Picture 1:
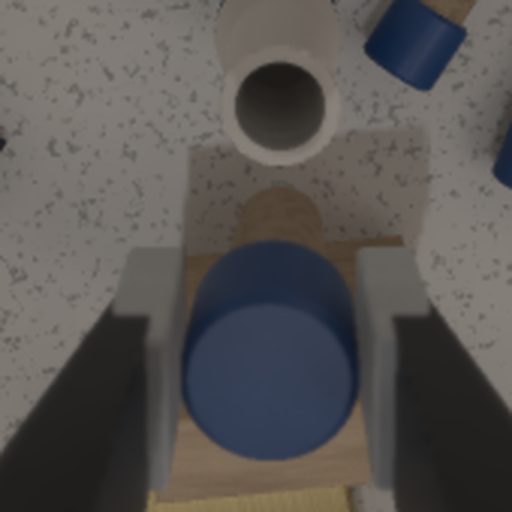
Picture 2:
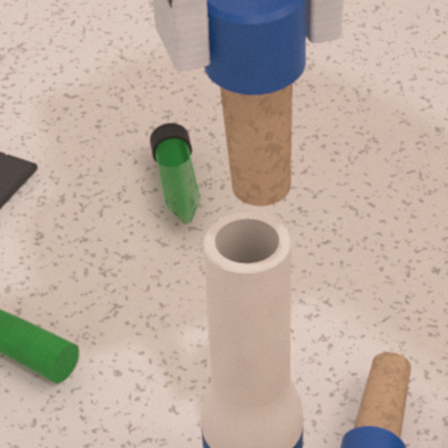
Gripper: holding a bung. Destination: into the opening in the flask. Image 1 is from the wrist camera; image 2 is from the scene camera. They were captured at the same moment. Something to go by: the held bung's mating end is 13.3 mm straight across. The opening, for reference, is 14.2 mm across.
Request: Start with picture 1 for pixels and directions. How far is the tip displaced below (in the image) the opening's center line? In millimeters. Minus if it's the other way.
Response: 11.0

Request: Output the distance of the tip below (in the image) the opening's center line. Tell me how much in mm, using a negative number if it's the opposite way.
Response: 11.0

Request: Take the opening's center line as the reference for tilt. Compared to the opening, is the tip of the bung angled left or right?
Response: Right.

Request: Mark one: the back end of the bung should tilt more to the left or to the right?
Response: right
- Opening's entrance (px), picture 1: [280, 106]
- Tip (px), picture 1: [280, 227]
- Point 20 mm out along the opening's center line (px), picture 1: [281, 139]
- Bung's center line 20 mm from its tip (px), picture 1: [276, 282]
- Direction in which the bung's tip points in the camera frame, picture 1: [0.03, -0.18, 0.98]
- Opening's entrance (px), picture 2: [247, 240]
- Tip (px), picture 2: [261, 185]
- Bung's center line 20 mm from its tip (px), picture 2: [257, 108]
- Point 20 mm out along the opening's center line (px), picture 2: [245, 172]
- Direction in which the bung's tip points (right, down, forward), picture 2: [0.01, 0.68, 0.73]
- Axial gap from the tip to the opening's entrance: 25.5 mm
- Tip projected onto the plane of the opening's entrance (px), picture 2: [262, 274]
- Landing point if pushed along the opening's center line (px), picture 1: [279, 175]
